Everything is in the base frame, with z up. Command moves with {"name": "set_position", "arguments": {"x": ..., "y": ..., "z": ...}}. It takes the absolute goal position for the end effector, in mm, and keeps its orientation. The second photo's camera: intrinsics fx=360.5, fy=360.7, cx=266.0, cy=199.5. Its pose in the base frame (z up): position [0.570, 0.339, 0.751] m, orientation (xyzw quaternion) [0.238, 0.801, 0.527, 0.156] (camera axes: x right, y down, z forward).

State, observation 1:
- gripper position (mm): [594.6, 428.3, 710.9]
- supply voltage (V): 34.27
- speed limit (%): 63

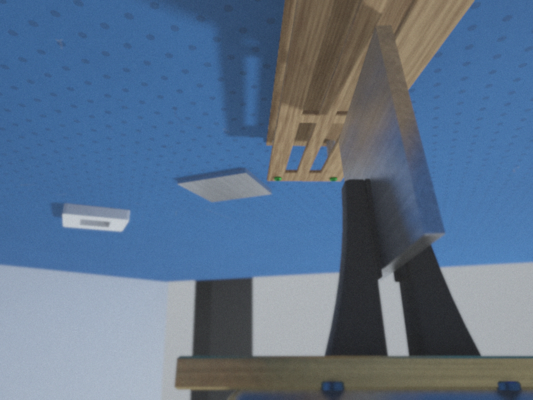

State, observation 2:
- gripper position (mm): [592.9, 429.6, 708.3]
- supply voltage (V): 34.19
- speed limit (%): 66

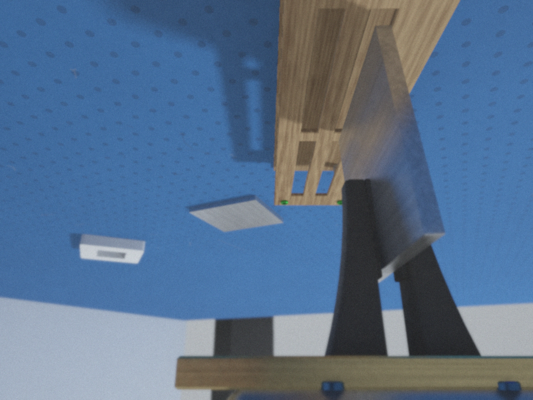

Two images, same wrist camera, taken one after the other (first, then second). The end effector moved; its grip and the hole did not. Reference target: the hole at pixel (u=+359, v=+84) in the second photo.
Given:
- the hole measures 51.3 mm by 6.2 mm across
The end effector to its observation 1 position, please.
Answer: {"name": "set_position", "arguments": {"x": 594.6, "y": 428.3, "z": 710.9}}
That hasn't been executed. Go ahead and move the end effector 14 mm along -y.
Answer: {"name": "set_position", "arguments": {"x": 592.9, "y": 415.6, "z": 708.3}}
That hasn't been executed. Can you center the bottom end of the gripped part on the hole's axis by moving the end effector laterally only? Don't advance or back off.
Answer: {"name": "set_position", "arguments": {"x": 592.3, "y": 428.5, "z": 708.3}}
